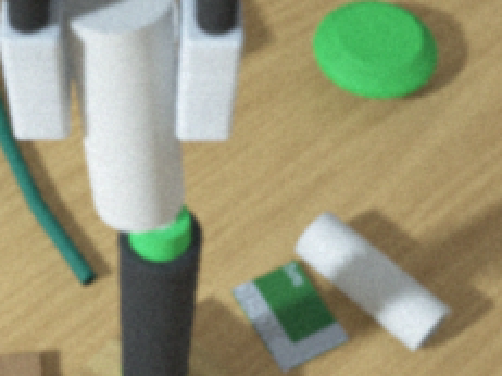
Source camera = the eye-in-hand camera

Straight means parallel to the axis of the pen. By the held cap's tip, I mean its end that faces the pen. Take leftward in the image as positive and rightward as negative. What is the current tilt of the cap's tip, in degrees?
-4.7°
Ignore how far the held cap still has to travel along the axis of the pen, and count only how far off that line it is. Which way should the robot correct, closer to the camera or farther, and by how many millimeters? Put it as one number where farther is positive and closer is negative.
+7.0 mm
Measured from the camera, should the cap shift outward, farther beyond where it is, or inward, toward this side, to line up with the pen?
Outward
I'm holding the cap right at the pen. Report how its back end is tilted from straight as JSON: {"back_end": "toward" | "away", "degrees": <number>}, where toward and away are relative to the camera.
{"back_end": "away", "degrees": 5.9}
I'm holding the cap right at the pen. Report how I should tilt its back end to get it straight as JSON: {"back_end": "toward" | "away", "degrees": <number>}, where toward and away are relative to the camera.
{"back_end": "toward", "degrees": 5.9}
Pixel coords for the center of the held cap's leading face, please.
(139, 197)
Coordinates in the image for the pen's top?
(161, 202)
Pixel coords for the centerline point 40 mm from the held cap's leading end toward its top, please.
(121, 38)
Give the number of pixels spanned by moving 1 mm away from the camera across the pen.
4.1
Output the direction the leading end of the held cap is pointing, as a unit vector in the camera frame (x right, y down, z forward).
[0.05, 0.60, 0.80]
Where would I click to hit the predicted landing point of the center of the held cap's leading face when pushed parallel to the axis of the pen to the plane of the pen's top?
(139, 231)
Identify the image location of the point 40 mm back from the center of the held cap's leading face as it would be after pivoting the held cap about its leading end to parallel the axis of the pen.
(141, 57)
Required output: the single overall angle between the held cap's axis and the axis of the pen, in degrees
7.5°
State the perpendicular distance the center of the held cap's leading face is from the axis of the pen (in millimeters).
8.2 mm
